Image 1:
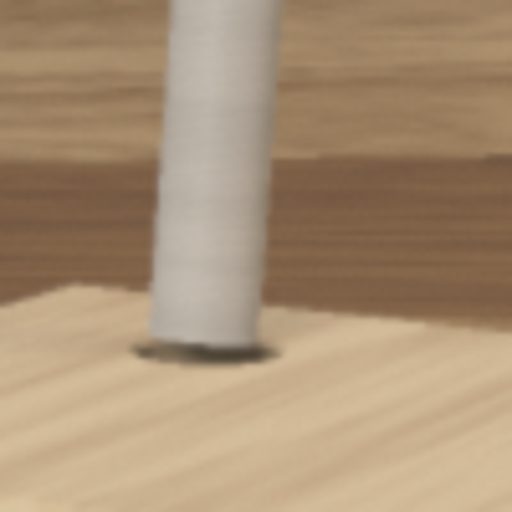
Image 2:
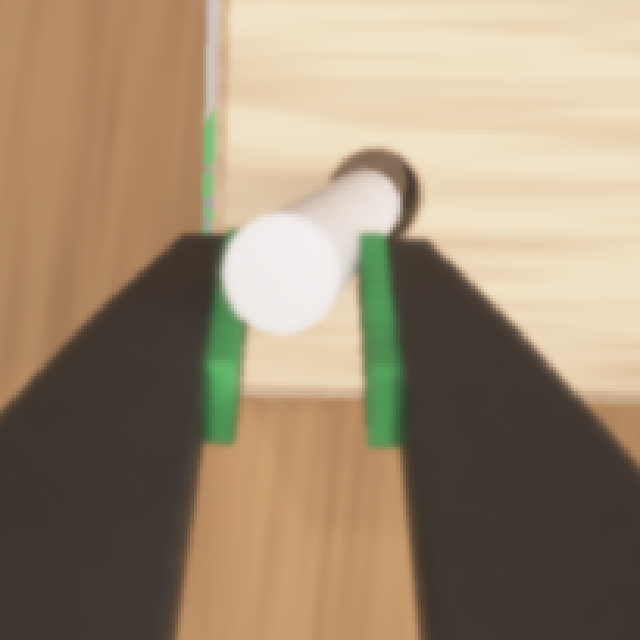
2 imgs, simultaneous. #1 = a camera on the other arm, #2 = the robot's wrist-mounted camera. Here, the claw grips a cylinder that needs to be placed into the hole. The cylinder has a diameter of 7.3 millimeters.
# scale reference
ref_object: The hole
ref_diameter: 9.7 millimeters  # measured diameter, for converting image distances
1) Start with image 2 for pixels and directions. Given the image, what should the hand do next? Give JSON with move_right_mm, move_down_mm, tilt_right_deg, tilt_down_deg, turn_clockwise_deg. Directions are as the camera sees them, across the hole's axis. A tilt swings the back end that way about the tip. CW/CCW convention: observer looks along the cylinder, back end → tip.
{"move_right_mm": 1.0, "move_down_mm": -0.9, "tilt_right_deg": 6, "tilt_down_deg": 1, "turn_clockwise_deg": 0}
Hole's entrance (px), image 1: (208, 350)
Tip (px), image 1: (203, 337)
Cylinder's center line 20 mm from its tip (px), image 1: (225, 36)
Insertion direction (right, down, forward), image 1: [-0.02, 0.98, 0.21]
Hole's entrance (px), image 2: (374, 195)
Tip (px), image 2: (364, 204)
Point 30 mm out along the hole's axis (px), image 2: (388, 220)
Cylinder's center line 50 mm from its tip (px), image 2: (315, 245)
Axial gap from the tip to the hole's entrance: 1 mm
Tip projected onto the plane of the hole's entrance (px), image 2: (364, 204)
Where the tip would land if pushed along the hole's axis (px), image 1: (203, 345)
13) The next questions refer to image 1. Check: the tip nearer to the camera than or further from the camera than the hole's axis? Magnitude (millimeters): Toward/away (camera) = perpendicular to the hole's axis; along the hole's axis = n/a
Further, 1 mm
